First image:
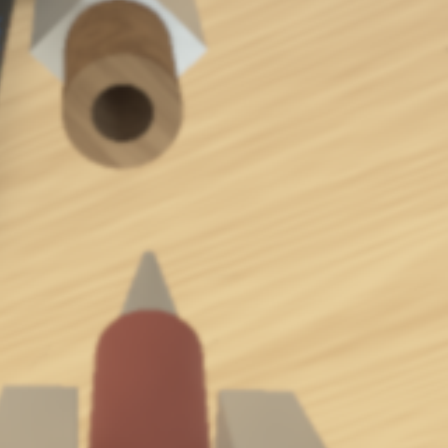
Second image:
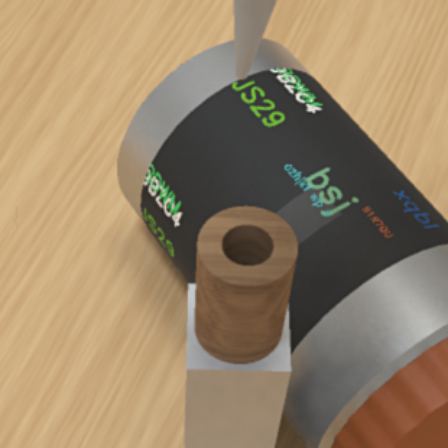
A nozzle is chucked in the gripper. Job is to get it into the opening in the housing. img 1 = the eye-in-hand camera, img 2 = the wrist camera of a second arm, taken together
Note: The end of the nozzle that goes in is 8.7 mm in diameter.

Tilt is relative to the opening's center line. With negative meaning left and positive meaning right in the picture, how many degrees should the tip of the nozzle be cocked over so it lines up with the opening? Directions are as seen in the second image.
4.3°
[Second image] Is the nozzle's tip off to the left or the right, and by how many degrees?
The left, 4.3°
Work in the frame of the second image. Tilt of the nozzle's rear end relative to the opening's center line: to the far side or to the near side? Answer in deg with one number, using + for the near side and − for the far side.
0.3
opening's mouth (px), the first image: (122, 113)
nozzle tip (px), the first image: (148, 257)
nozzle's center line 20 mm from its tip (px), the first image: (148, 337)
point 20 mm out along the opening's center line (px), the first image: (126, 172)
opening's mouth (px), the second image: (247, 245)
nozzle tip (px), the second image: (241, 74)
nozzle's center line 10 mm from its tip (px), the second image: (251, 16)
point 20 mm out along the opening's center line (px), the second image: (256, 165)
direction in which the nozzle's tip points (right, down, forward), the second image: [-0.09, 0.48, 0.87]
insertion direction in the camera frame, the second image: [-0.02, 0.49, 0.87]
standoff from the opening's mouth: 37.6 mm
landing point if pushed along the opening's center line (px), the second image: (227, 242)
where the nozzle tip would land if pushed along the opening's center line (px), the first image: (137, 131)
